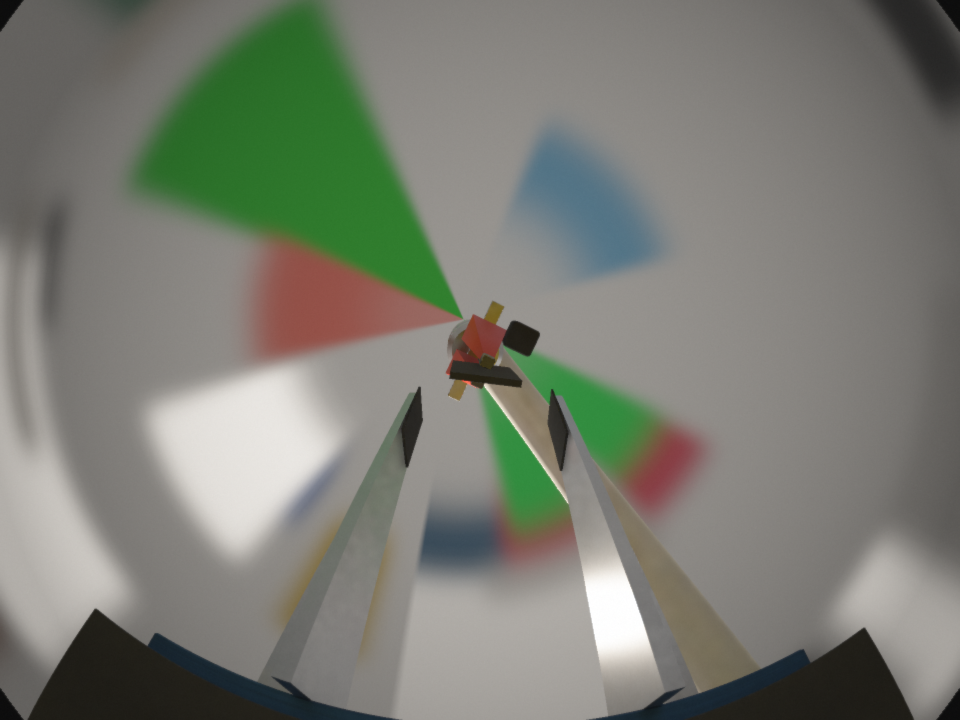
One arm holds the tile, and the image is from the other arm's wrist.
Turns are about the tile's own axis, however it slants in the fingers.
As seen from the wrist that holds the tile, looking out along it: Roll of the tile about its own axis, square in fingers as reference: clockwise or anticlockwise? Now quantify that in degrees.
18° clockwise
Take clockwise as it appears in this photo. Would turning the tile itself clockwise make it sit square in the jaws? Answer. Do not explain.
yes
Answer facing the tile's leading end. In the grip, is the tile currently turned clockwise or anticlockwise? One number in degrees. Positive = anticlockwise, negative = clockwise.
+18
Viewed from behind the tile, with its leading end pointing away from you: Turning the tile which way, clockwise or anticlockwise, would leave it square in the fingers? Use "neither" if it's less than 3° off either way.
anticlockwise
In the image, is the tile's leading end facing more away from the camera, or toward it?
toward
